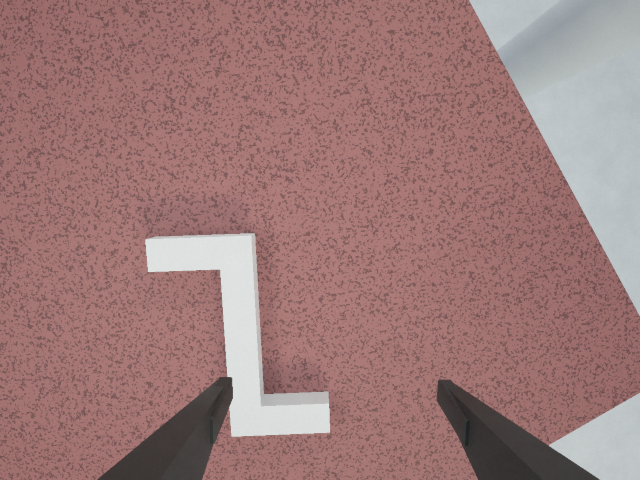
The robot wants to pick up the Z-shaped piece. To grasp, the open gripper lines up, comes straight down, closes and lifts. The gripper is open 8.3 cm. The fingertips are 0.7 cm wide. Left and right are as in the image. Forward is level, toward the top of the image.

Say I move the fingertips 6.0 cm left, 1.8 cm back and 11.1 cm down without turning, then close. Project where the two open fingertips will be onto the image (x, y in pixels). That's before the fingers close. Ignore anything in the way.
[183, 330] and [300, 332]

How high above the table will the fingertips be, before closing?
1.1 cm

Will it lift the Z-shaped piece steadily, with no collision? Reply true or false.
true
